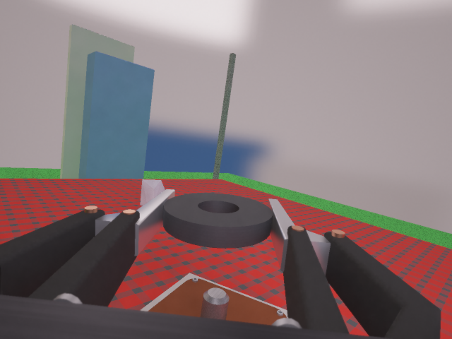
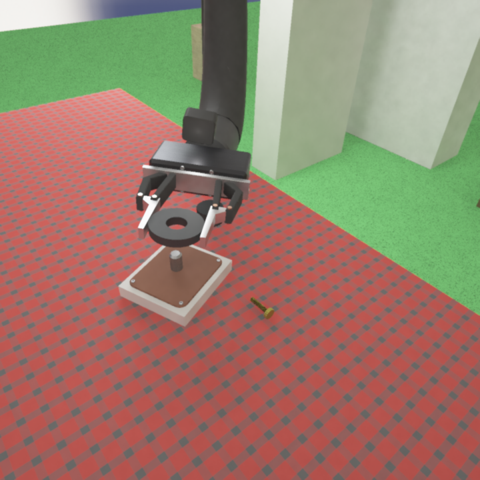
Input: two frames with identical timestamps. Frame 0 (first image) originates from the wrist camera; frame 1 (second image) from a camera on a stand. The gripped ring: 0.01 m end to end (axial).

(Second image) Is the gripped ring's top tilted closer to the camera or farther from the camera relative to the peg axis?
Farther

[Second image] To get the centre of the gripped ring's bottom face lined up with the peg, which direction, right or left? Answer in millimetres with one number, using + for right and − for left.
-3

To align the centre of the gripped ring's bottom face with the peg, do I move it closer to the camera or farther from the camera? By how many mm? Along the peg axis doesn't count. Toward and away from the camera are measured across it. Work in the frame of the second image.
6 mm farther

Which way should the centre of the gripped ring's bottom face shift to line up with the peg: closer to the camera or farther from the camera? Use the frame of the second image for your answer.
Farther

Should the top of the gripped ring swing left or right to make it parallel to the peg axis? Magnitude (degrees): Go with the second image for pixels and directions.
4° left

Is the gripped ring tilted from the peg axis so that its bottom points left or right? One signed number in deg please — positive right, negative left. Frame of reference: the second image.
-4
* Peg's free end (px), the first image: (216, 292)
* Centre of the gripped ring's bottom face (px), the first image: (217, 224)
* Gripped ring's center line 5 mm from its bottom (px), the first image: (217, 215)
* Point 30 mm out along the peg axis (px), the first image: (225, 237)
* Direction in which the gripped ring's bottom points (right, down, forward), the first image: [-0.08, 0.98, 0.18]
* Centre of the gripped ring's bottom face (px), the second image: (176, 230)
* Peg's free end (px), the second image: (175, 253)
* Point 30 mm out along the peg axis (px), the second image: (173, 230)
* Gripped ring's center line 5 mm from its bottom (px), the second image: (176, 226)
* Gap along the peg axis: 34 mm
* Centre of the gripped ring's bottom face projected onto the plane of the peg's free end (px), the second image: (179, 256)
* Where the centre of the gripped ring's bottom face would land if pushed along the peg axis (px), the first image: (208, 286)
